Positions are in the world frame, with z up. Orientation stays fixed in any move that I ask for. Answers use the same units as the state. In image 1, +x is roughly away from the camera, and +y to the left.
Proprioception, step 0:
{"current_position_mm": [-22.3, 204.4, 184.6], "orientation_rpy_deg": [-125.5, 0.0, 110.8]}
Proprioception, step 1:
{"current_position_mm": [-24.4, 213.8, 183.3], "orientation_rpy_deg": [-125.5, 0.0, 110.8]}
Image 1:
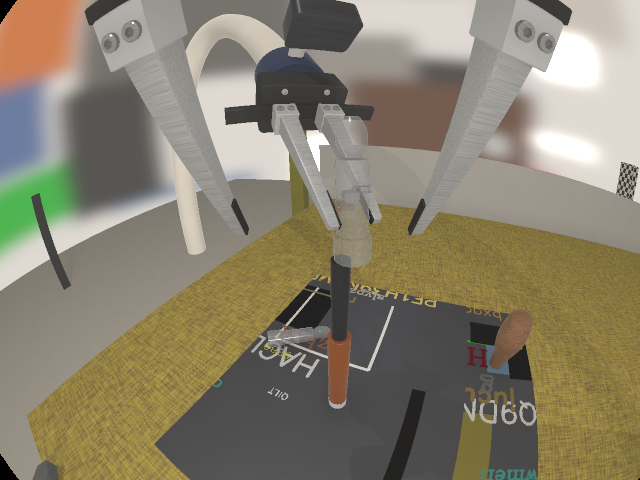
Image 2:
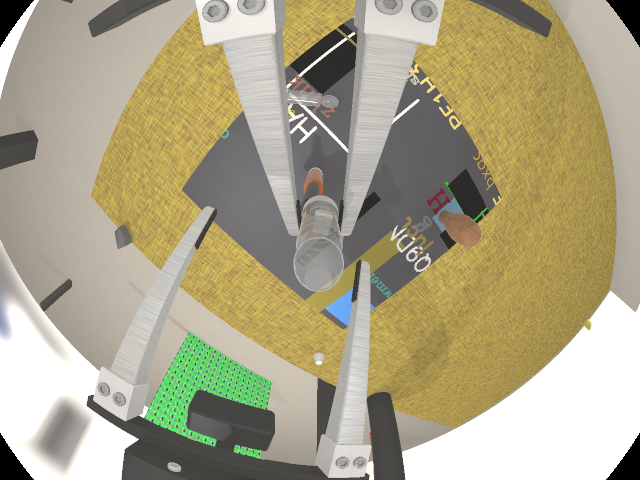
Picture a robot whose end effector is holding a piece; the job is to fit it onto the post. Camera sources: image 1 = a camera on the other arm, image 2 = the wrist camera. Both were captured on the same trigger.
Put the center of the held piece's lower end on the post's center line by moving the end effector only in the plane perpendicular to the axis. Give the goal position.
[-24.2, 220.5, 183.3]
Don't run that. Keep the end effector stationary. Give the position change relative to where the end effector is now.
[0.0, 0.0, 0.0]
